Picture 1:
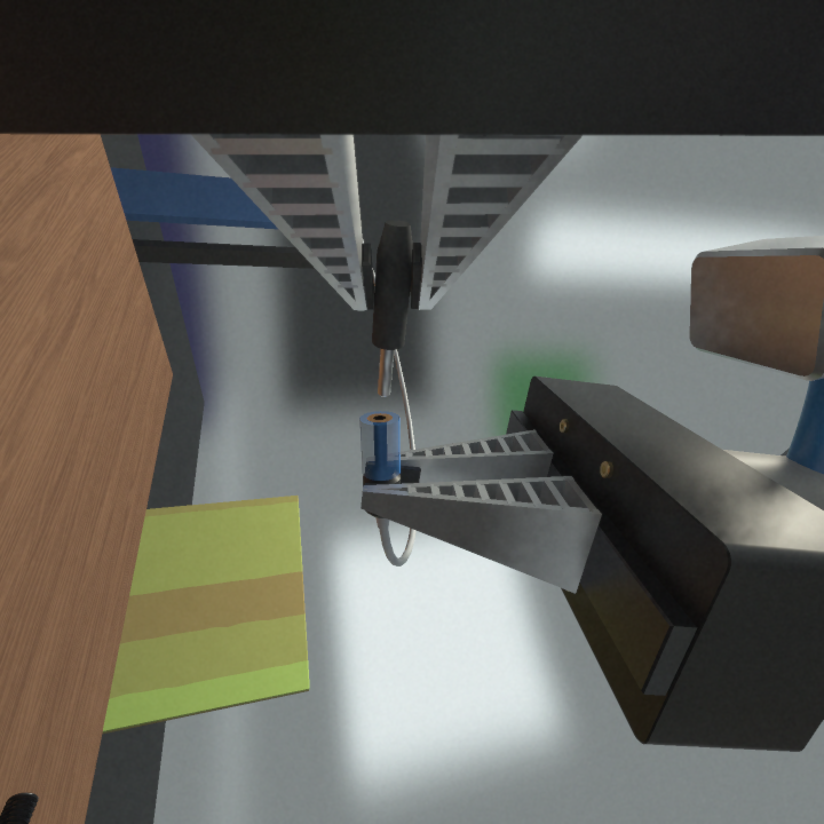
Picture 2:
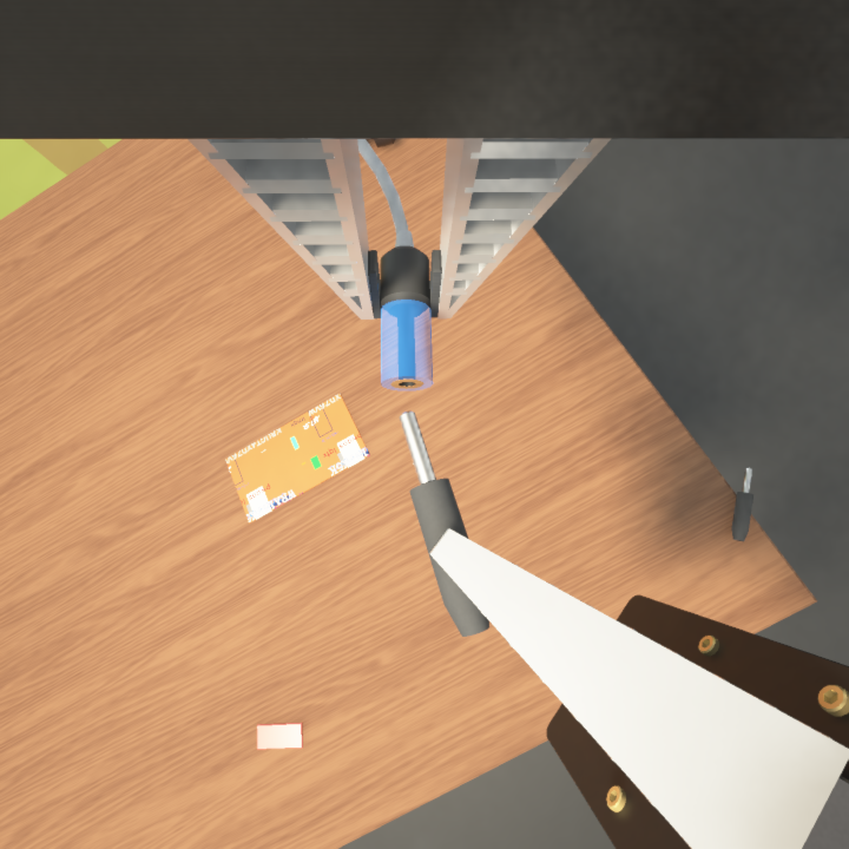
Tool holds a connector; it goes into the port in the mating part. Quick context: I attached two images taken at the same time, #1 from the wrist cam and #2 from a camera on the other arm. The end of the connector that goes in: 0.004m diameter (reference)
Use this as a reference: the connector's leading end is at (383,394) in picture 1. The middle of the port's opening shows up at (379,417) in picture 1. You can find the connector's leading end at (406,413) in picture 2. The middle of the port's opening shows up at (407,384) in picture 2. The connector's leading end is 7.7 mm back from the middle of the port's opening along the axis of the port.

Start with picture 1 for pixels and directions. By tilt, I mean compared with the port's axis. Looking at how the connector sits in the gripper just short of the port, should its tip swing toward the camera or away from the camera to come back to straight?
Its tip should swing 16° toward the camera.
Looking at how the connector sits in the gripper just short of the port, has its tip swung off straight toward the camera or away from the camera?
Its tip has swung 16° away from the camera.
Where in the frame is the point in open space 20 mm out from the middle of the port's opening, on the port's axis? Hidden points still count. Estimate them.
(377,355)
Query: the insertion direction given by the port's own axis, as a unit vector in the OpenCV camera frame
[0.01, 0.93, 0.36]
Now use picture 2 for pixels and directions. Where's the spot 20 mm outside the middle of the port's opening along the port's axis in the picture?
(408,465)
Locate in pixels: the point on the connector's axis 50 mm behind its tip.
(475,630)
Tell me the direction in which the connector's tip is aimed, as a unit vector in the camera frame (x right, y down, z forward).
[-0.30, -0.92, 0.26]
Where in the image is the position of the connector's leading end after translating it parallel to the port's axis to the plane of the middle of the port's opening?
(405,382)
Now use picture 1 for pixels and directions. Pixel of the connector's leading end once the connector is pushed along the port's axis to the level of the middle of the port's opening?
(384,417)
